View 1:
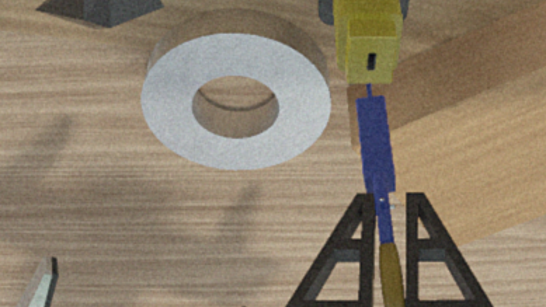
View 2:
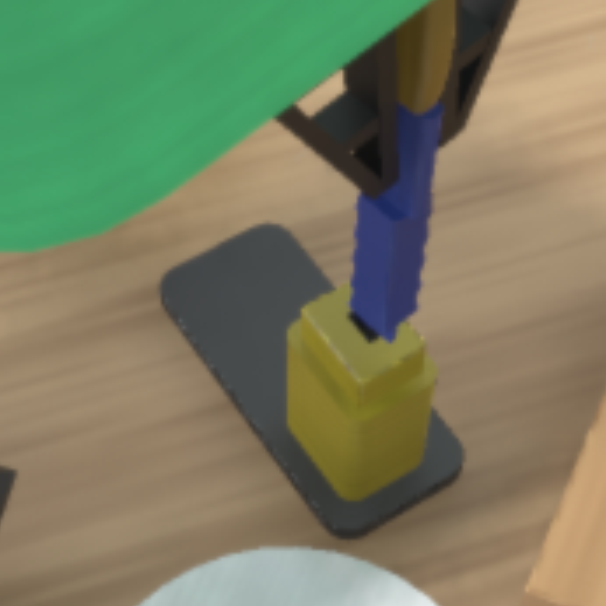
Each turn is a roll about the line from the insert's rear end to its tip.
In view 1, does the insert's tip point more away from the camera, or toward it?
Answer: Away

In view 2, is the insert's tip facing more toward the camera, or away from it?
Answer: Away
